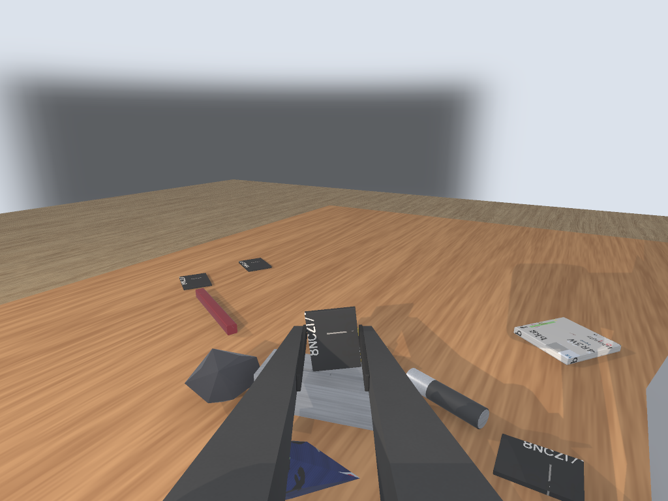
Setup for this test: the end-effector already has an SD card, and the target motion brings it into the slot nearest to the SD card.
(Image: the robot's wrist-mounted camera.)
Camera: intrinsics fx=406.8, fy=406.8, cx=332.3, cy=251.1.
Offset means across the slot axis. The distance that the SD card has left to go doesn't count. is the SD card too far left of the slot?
yes
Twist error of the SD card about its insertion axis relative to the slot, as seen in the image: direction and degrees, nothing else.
counterclockwise 16°
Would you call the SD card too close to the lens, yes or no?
No
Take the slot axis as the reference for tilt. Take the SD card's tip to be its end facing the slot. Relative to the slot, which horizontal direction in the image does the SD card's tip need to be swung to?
Left
